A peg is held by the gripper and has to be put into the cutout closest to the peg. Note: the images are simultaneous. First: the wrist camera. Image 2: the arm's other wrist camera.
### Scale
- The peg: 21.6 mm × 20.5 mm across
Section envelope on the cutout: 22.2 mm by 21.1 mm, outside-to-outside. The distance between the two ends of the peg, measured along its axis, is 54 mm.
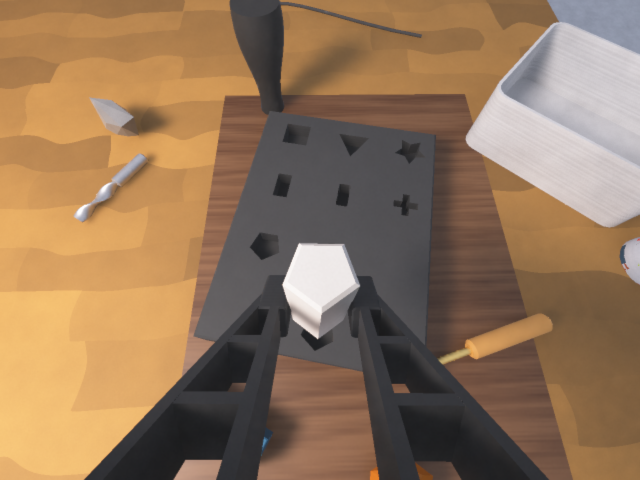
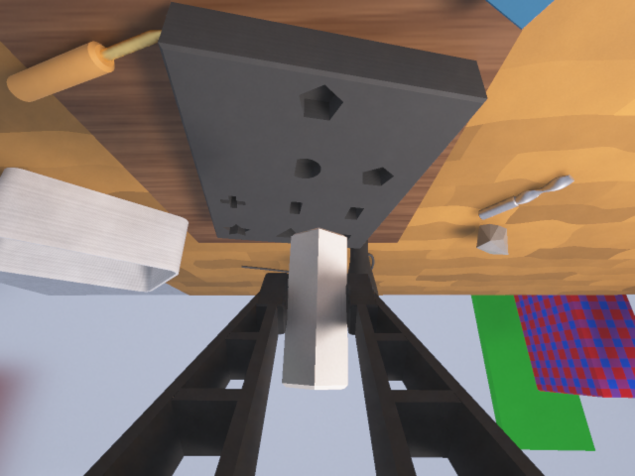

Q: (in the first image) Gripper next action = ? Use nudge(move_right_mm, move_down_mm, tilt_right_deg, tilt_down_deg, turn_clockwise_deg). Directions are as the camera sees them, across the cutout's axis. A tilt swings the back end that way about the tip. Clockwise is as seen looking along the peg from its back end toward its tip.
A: nudge(-0.2, 0.0, -1, 1, 10)
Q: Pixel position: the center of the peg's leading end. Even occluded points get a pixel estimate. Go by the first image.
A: (318,312)
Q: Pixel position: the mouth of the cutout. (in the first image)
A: (318,332)
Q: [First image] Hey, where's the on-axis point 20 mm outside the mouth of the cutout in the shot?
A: (318,328)
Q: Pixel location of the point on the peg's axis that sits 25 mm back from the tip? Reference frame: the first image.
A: (319,298)
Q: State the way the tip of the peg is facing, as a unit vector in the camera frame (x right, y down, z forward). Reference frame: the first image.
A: [-0.02, 0.42, 0.91]
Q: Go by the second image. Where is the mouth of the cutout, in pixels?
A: (320,104)
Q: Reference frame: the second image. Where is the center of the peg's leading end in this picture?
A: (318,237)
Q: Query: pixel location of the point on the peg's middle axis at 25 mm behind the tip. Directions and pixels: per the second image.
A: (317,299)
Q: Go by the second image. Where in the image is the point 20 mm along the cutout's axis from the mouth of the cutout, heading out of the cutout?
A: (319,136)
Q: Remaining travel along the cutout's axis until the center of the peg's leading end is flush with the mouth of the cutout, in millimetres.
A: 72 mm
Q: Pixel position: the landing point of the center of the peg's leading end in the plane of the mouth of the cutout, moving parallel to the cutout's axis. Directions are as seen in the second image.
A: (319,104)
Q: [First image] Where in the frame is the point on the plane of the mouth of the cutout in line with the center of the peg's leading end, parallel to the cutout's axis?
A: (318,332)
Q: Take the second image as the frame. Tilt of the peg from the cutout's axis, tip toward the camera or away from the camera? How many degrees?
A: Toward, 1.5°
